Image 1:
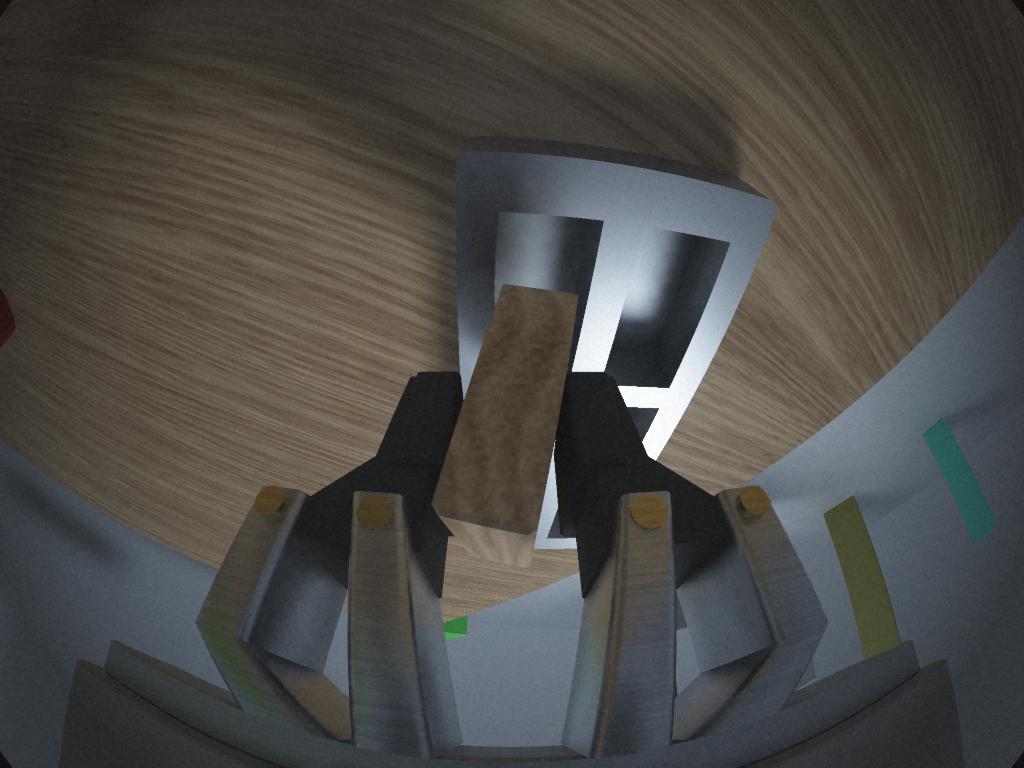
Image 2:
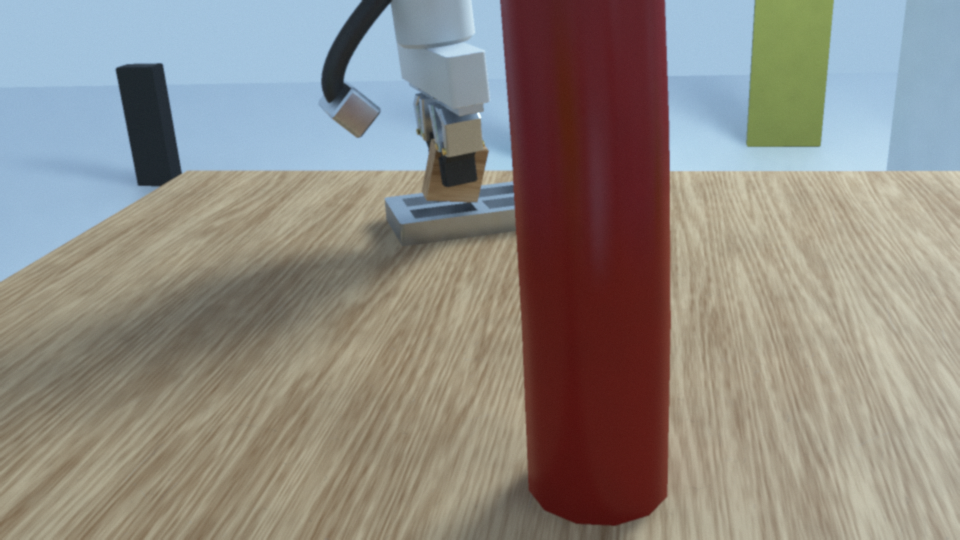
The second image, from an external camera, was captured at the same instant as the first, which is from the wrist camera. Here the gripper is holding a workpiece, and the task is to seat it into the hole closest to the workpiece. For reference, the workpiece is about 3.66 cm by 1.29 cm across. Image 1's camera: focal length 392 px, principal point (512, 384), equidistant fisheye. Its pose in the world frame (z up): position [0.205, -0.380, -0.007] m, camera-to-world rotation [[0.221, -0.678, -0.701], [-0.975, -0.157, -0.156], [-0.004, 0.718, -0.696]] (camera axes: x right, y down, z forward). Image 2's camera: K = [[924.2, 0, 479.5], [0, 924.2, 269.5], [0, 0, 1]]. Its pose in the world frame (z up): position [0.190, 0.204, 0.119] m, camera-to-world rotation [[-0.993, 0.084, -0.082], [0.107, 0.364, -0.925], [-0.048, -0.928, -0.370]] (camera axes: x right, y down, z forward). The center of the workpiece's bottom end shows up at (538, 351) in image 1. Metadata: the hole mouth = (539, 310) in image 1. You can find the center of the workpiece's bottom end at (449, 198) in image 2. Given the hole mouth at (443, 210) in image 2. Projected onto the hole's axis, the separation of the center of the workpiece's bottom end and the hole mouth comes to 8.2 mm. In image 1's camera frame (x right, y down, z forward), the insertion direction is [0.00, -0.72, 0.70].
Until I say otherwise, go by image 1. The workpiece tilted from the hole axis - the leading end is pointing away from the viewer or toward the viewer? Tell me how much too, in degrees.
10° toward
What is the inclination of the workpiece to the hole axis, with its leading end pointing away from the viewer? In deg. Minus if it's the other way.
-10
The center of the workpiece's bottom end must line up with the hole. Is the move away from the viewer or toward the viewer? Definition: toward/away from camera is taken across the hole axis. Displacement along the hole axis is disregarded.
Toward
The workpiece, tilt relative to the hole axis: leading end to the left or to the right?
Right
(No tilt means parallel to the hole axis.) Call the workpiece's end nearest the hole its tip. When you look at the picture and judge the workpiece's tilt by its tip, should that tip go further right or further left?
The tip should go further left.
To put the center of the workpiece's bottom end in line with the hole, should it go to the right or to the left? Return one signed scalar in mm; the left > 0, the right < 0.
-1
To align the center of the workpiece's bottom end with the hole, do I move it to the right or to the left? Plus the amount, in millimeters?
1 mm right
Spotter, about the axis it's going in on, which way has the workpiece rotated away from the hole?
Counterclockwise
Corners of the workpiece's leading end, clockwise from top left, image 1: (509, 284), (573, 294), (558, 399), (513, 392)
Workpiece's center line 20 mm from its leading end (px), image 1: (518, 438)
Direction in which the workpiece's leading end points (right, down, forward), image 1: [0.21, -0.82, 0.53]
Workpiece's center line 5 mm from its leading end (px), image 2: (450, 191)
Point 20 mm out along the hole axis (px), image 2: (441, 182)
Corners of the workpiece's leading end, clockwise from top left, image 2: (422, 193), (470, 195), (475, 202), (427, 200)
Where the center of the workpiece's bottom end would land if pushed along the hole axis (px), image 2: (450, 209)
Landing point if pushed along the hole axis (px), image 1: (536, 327)
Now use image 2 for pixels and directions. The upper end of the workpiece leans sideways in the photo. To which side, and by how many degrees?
Right, 14°
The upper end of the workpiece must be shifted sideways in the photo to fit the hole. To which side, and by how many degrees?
Left, 14°
